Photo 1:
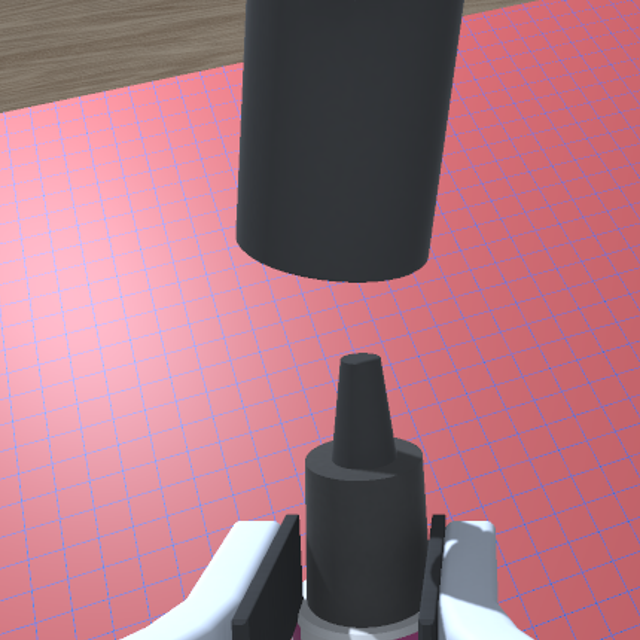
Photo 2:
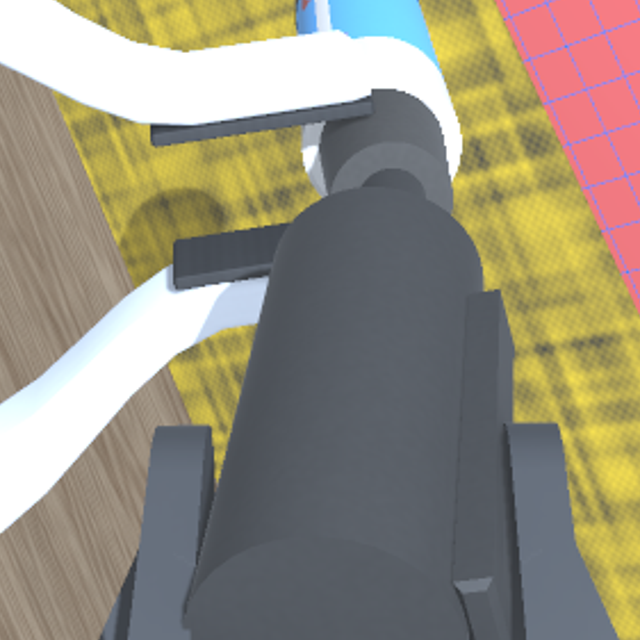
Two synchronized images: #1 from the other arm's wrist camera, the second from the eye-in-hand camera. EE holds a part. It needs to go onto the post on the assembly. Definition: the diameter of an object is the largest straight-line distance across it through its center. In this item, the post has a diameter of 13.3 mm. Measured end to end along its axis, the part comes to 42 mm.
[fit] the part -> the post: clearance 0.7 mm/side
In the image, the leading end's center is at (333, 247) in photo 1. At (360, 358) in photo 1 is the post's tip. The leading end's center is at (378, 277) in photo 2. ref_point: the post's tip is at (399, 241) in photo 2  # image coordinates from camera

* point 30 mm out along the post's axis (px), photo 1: (348, 39)
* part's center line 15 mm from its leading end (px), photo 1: (348, 83)
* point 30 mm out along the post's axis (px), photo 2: (427, 393)
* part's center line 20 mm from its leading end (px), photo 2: (356, 427)
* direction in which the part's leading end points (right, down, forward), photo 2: [0.08, -0.38, 0.92]
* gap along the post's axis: 11.6 mm
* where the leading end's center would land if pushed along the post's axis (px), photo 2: (370, 226)
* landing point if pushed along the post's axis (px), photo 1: (339, 365)
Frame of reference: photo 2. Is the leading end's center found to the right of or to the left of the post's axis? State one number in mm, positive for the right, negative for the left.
-2.3
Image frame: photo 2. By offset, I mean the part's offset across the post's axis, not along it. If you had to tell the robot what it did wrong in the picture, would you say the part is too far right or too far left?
I'd say it's too far left.
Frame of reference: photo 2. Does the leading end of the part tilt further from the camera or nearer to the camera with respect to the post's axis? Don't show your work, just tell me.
nearer
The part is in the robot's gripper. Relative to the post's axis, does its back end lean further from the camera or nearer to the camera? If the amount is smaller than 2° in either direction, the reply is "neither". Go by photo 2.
further
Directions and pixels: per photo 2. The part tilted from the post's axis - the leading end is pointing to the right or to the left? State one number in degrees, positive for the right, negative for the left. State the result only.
+9.1
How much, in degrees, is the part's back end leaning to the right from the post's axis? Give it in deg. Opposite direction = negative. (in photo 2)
-9.1
